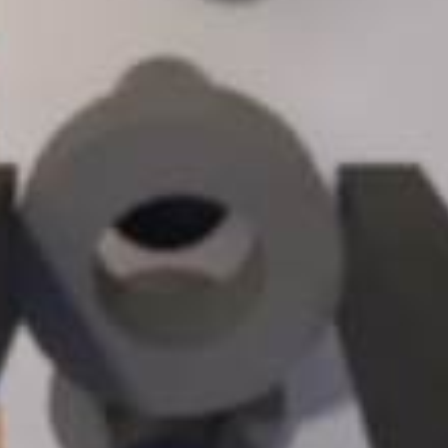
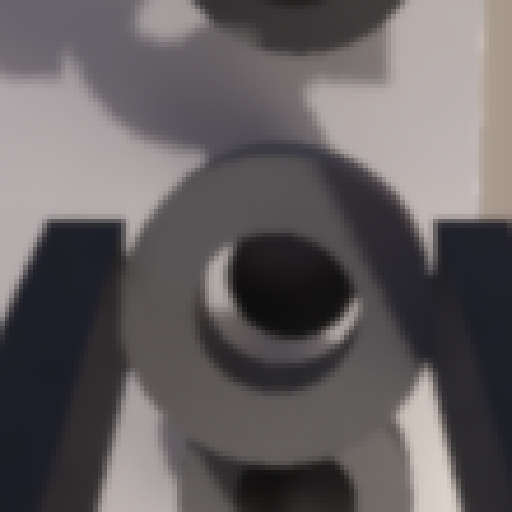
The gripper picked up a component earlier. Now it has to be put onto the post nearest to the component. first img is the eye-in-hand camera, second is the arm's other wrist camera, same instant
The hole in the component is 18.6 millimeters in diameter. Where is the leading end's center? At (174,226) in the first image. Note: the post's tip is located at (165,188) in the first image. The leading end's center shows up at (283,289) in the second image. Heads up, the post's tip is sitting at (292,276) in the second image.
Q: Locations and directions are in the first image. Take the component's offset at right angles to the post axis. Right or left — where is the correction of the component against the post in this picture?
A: Left
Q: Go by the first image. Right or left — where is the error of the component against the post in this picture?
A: Right
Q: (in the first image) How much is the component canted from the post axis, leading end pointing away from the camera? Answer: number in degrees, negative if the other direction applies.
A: -4
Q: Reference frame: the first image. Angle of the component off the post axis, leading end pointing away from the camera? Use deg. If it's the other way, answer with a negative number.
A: -4
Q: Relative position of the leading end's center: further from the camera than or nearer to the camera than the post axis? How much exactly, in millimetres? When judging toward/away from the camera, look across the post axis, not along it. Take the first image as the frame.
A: Further, 1.4 mm
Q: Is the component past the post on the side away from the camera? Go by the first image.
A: Yes
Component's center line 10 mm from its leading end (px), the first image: (178,263)
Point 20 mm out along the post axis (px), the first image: (166,245)
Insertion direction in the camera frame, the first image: [-0.03, -0.23, 0.97]
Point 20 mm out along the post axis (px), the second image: (288,326)
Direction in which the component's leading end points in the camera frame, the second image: [0.06, -0.24, 0.97]
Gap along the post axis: 10.0 mm
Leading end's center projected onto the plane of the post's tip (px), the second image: (285,266)
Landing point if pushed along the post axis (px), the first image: (173,198)
